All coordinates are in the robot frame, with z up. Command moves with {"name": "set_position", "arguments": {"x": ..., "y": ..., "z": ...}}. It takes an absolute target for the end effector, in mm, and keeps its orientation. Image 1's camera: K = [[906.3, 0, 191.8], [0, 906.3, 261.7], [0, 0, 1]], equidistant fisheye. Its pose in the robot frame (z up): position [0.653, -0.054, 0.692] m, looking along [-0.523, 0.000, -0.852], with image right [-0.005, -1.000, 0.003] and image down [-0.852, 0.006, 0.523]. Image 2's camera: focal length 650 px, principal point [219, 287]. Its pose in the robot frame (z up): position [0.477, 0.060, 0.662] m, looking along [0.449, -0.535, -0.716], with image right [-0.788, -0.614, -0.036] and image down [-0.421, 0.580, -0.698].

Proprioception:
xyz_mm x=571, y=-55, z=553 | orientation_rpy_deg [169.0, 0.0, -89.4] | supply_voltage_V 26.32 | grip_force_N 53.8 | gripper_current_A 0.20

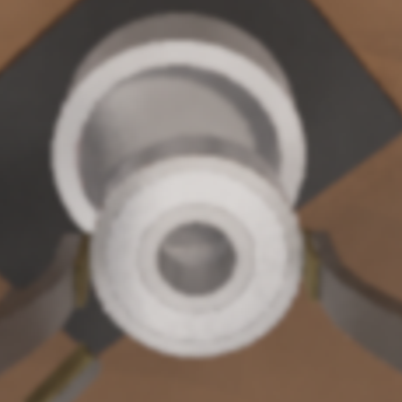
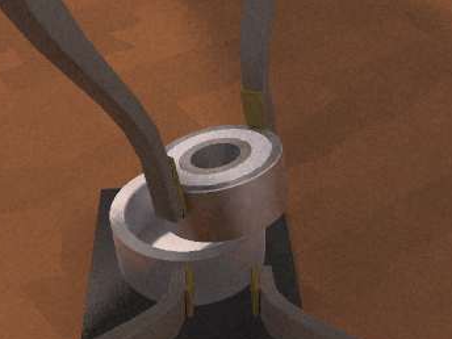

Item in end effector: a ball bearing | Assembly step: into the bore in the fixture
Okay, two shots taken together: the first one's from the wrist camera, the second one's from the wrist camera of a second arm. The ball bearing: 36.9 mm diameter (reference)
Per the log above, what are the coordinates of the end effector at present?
x=571, y=-55, z=553
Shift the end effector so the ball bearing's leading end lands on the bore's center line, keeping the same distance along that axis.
{"name": "set_position", "arguments": {"x": 583, "y": -52, "z": 553}}
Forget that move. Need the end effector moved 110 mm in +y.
{"name": "set_position", "arguments": {"x": 571, "y": 55, "z": 553}}
